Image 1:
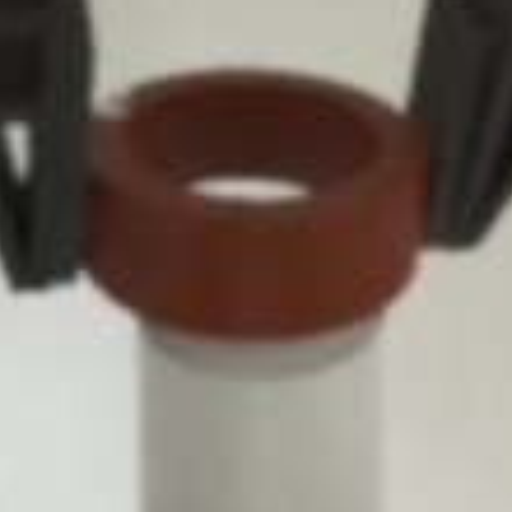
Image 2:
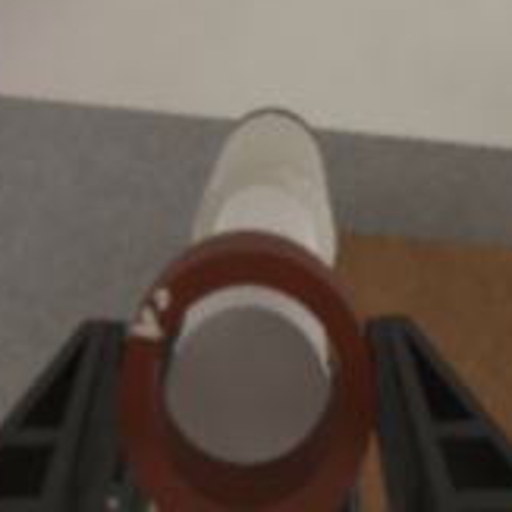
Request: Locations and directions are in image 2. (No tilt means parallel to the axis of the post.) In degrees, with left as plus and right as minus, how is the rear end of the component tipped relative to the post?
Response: -2.9°

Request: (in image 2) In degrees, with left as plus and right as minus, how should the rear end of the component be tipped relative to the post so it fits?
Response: +2.9°

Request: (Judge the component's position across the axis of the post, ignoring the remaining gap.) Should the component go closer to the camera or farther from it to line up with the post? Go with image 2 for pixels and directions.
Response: Farther

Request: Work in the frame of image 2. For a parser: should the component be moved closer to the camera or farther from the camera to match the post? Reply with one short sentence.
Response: It should be moved farther from the camera.

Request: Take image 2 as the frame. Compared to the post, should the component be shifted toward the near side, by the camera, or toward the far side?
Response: Toward the far side, 5 mm.
